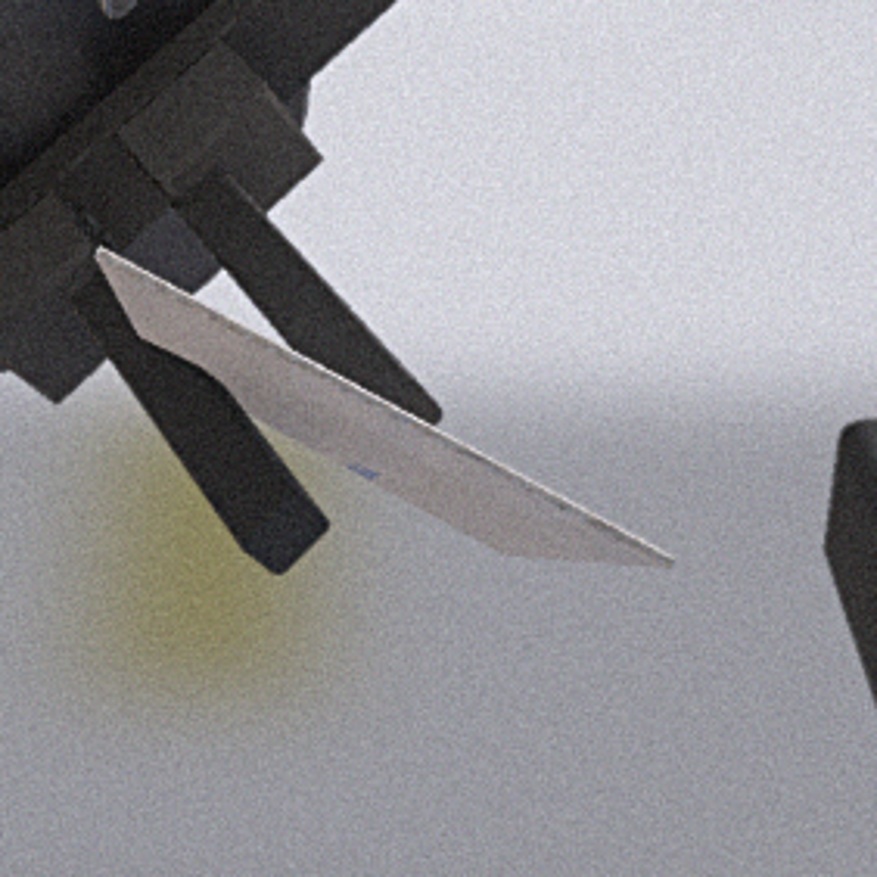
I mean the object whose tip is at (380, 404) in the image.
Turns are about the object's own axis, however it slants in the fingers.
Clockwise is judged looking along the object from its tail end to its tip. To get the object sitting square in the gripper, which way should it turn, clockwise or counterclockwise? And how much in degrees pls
20° counterclockwise
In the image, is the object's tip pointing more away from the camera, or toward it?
Toward
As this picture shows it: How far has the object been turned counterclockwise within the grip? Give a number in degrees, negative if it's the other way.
20
